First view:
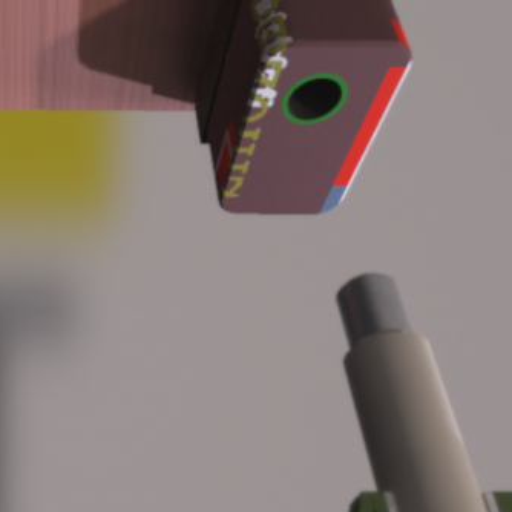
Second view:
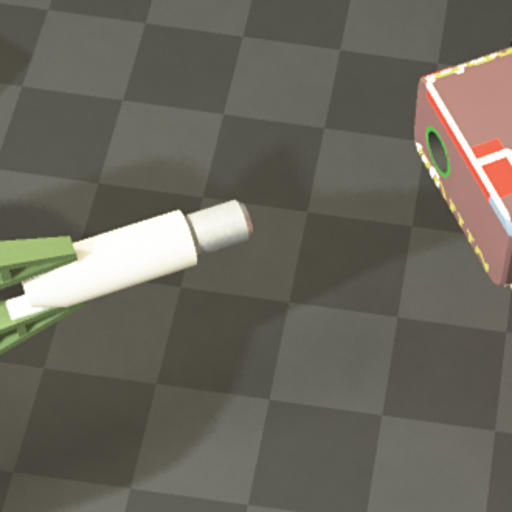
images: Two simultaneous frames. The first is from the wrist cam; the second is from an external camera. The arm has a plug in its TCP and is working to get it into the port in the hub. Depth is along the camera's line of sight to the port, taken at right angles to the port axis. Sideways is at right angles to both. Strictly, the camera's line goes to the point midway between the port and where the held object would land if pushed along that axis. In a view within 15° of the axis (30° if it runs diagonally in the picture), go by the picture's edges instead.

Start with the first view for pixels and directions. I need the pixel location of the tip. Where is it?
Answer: (364, 285)
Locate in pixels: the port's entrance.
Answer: (314, 99)
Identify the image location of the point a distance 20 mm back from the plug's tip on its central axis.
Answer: (395, 387)
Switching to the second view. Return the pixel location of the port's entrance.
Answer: (438, 152)
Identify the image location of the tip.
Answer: (247, 218)
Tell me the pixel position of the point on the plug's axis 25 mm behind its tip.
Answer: (139, 253)
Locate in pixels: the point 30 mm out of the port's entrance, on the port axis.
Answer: (318, 194)
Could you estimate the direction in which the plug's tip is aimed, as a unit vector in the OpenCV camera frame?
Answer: [0.91, -0.30, 0.29]
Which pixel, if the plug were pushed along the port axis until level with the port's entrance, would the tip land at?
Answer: (436, 150)
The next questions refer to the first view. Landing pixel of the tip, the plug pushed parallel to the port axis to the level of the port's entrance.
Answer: (313, 96)
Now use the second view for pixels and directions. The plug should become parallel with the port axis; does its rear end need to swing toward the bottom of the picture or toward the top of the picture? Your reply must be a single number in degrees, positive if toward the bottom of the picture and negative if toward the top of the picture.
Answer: 2
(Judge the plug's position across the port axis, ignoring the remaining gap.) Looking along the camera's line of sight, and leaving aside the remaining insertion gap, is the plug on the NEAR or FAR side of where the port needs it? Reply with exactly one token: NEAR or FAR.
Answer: FAR
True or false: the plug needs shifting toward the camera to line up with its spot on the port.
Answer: True
